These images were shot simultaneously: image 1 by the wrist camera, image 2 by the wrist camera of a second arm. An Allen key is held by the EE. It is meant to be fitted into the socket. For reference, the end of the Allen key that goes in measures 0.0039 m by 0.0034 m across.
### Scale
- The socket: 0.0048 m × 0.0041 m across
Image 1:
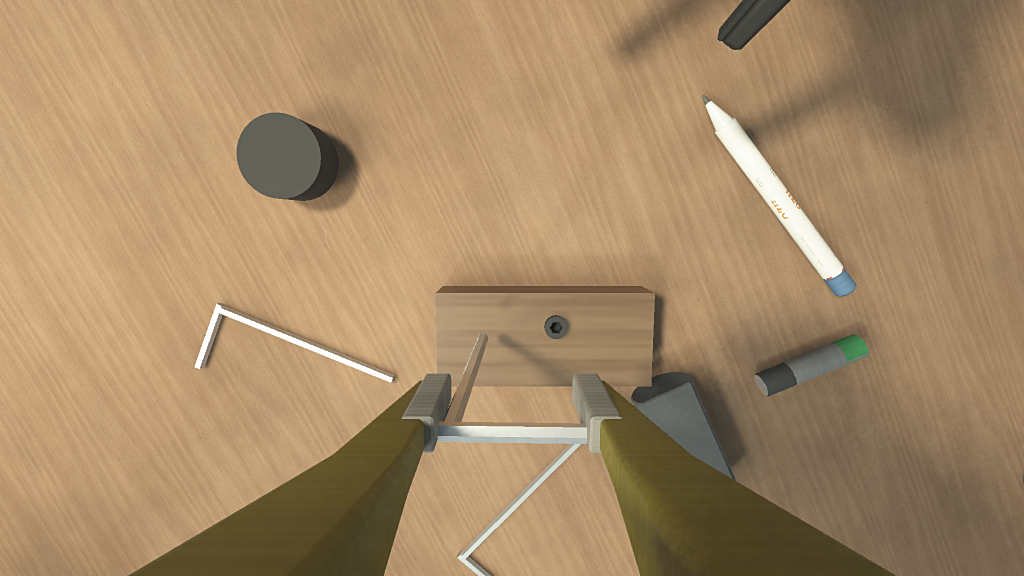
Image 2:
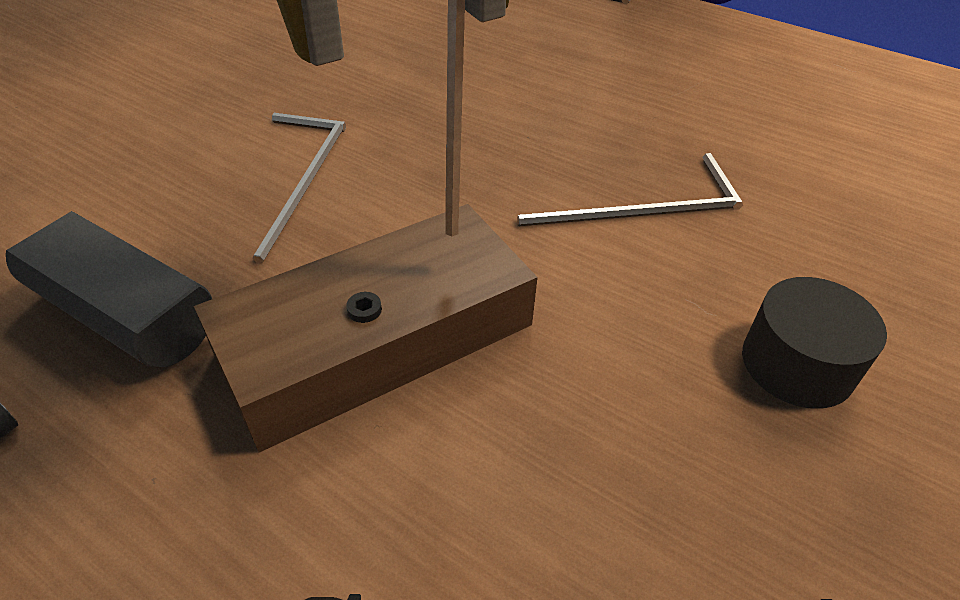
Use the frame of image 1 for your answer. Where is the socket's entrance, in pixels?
[556, 327]

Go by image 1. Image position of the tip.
[483, 337]

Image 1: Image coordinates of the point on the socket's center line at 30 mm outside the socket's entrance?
[564, 348]

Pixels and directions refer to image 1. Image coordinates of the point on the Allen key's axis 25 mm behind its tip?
[476, 357]

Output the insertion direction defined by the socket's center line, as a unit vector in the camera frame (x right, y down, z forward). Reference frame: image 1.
[0.00, -0.14, 0.99]

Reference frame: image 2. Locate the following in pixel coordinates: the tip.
[451, 232]

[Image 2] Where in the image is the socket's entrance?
[363, 303]

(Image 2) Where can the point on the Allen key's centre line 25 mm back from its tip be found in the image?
[453, 151]

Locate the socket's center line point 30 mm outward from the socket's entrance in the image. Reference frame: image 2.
[350, 214]

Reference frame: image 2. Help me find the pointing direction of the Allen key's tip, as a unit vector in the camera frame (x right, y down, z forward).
[-0.04, 0.69, 0.72]

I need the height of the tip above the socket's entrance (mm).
11.8

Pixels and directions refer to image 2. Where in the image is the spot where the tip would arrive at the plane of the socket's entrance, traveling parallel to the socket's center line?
[452, 264]

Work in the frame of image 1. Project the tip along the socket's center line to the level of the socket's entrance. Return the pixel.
[485, 330]

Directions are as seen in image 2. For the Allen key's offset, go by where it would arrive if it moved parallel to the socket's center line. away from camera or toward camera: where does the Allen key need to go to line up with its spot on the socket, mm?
toward camera, 12.3 mm

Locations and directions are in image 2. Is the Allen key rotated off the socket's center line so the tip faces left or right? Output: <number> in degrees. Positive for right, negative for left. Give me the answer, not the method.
-2

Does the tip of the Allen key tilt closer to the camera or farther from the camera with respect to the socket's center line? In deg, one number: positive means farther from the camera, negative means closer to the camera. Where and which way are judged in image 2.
-1
